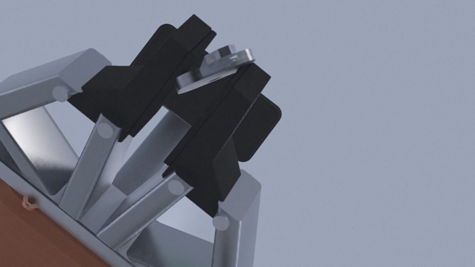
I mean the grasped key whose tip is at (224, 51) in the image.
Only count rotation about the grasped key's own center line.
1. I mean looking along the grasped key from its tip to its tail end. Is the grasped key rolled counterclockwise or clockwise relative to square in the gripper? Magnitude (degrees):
clockwise, 29 degrees
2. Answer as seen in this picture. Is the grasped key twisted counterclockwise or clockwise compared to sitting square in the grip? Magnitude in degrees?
clockwise, 29 degrees
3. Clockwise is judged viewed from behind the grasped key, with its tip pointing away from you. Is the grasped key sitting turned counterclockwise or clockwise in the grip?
counterclockwise
